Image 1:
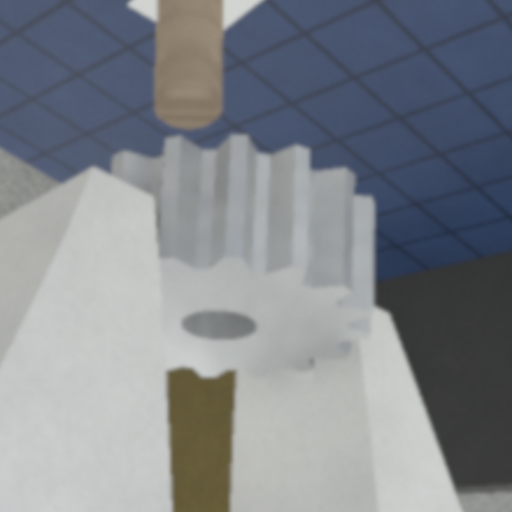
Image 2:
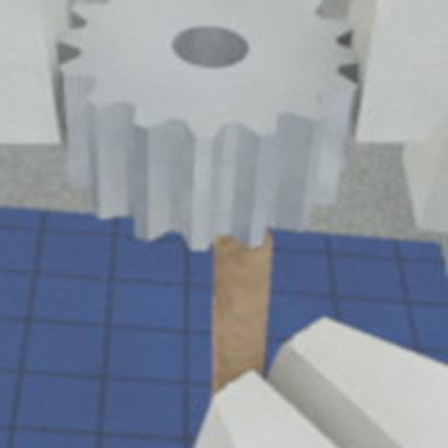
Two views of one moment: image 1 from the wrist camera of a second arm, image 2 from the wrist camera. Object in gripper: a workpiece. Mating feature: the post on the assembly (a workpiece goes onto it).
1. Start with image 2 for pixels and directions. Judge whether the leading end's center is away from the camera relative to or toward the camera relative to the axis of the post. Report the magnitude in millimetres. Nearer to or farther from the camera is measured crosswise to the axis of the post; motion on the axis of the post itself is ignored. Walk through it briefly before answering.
Image 2: leading end at (204, 159), post at (243, 236)
Image 1: leading end at (224, 218), post at (187, 112)
Let g be the gap along the axis, d the offset away from image 2's camera, and s the offset to the right in image 2
s ≈ -4.2 mm
In image 2 it looks 6.9 mm out along the axis: 0.81 g + 0.59 d + 0.01 s = 6.9
In image 1 it looks 3.6 mm across the axis (right is positive): -0.72 d - 0.69 s = 3.6
Solving: g = 9.3 mm, d = -1.0 mm
So: 1.0 mm toward

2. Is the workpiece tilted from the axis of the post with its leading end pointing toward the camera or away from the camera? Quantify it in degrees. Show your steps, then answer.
If it were straight, the workpiece would be seen about 57° from end-on
It's seen about 58° from end-on
Its rear end leans 58 - 57 = 1° away from the camera, so its leading end points toward the camera
So: 1 degree toward

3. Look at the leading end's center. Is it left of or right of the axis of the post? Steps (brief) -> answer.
Leading end at (204, 159), post at (243, 236)
Gap along the axis ≈ 9.5 mm
Pushed straight on, it lands at (204, 242)
Its miss has a component of 38.9 px left
Scale that way ≈ 9.3 px/mm
Offset = 38.9 / 9.3 = 4.2 mm
So: Left

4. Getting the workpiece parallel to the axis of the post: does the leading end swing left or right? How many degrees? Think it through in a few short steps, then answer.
Leading end at (204, 159)
10 mm back along its center line: (210, 55)
If it were straight, that would be at (204, 55)
The difference has a component of 5.3 px right
At about 11.04 px/mm, that's 5.3 / 11.04 = 0.5 mm
Its rear end leans asin(0.5 / 10) = 3° that way, so its leading end points left
So: 3 degrees right
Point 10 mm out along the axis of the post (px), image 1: (185, 211)
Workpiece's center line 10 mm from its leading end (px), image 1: (219, 318)
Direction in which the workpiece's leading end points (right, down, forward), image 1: [0.06, -0.97, 0.23]
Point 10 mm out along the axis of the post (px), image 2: (246, 148)
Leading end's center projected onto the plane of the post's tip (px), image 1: (225, 127)
